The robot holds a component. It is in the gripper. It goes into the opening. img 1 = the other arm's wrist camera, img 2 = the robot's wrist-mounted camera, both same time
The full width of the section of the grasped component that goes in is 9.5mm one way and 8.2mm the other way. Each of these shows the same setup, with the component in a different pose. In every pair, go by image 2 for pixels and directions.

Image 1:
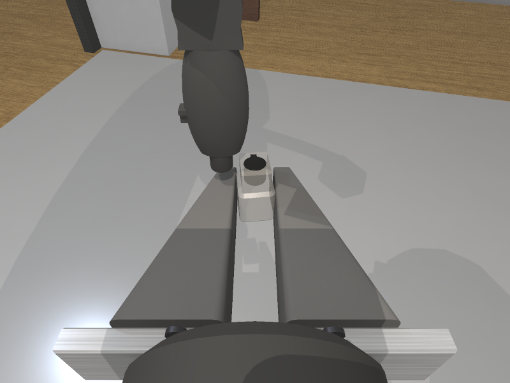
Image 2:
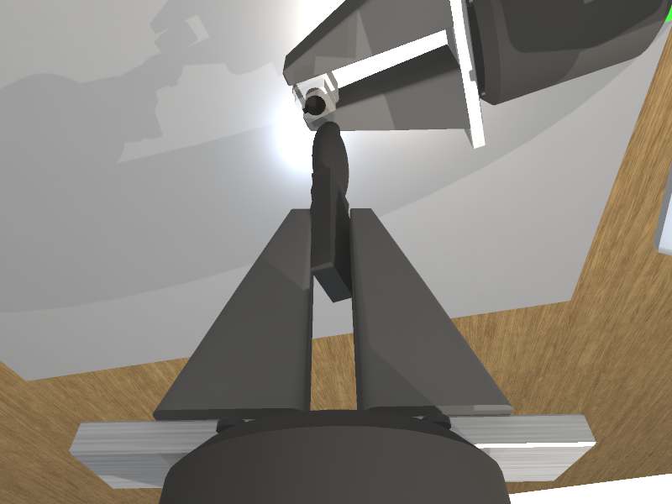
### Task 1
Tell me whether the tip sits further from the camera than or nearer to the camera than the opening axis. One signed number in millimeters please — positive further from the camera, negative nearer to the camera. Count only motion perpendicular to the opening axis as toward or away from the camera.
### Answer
10
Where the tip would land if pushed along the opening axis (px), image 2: (330, 129)
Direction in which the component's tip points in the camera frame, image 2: [-0.02, -0.70, 0.71]

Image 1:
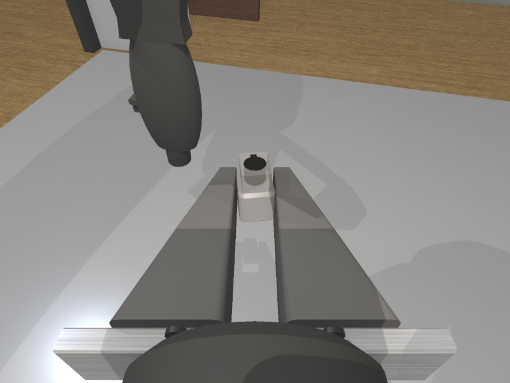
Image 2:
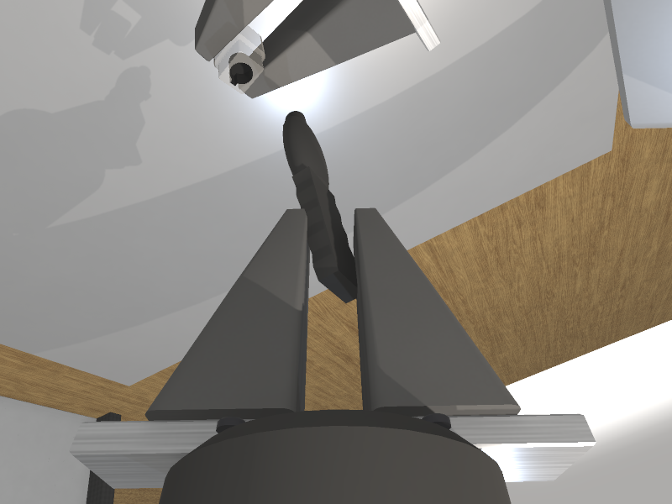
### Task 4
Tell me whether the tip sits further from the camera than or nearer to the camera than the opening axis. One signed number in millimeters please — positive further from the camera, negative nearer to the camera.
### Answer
21
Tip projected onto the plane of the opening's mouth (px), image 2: (293, 114)
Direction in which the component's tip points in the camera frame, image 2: [-0.22, -0.75, 0.62]

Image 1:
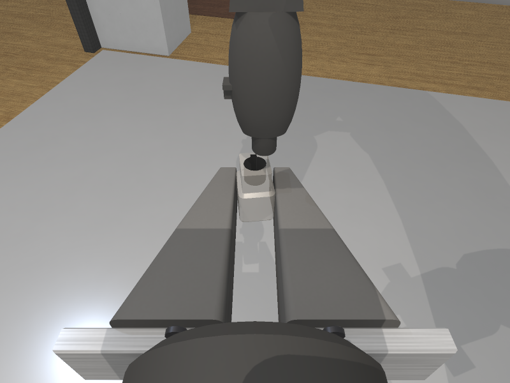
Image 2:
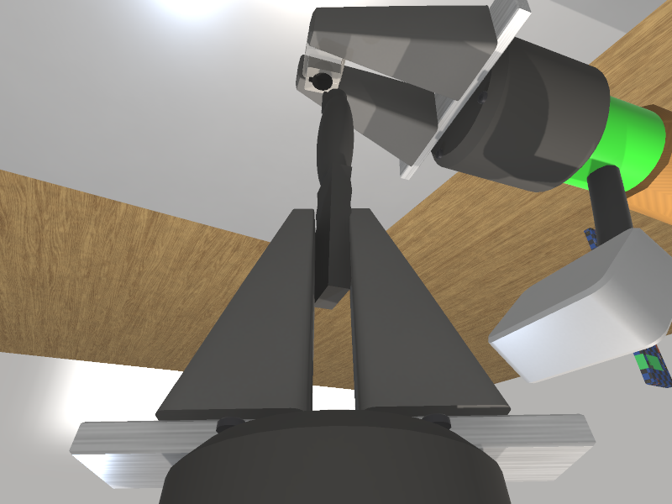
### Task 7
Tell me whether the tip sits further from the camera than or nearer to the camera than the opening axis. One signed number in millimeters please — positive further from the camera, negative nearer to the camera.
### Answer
-2
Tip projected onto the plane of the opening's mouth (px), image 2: (337, 79)
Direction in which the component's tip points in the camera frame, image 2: [0.02, -0.87, 0.50]

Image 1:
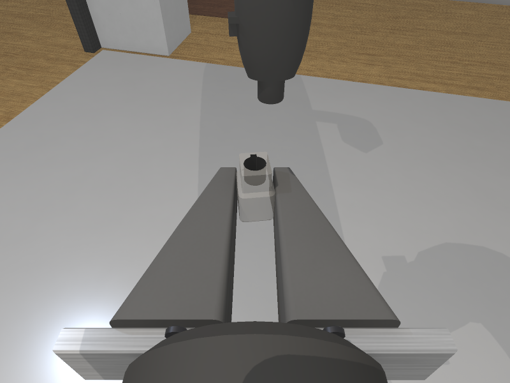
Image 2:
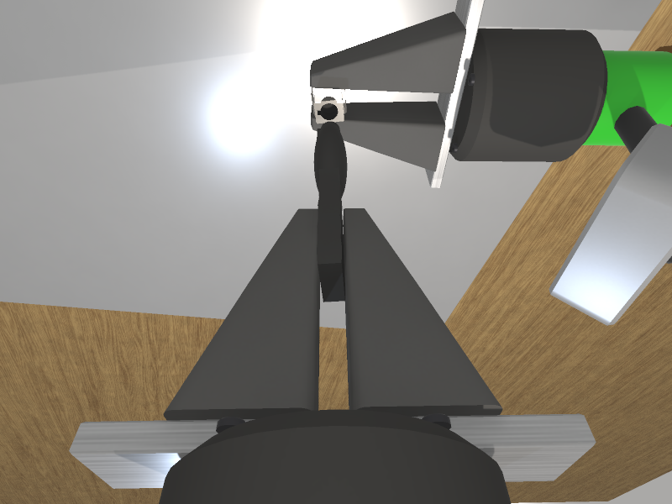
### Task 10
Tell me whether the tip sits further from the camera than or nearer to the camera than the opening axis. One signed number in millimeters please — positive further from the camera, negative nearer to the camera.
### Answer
-5
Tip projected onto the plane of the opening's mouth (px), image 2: (329, 102)
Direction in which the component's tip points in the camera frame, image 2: [-0.02, -0.70, 0.71]

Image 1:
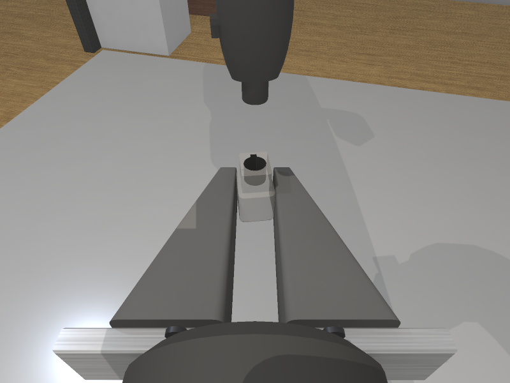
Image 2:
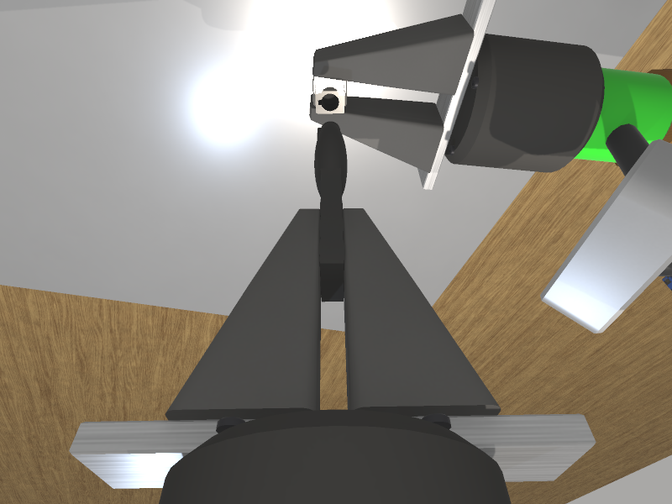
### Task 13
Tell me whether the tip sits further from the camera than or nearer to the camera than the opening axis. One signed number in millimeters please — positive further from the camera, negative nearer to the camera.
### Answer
0
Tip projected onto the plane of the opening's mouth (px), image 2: (330, 102)
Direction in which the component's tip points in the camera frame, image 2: [-0.02, -0.70, 0.71]

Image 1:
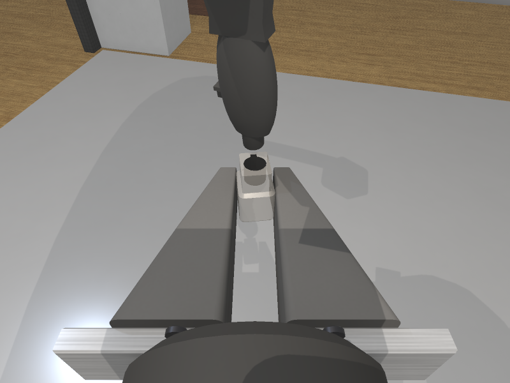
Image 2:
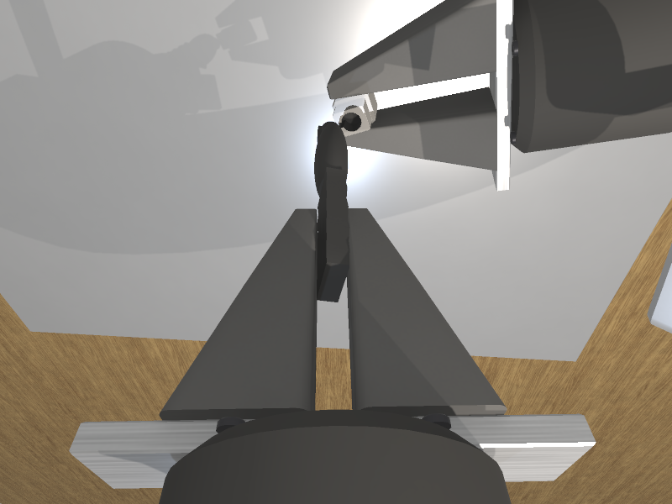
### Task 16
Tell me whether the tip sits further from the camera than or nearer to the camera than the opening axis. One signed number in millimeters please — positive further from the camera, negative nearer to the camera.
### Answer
5
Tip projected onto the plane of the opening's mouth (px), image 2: (331, 126)
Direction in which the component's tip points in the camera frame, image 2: [-0.02, -0.70, 0.71]
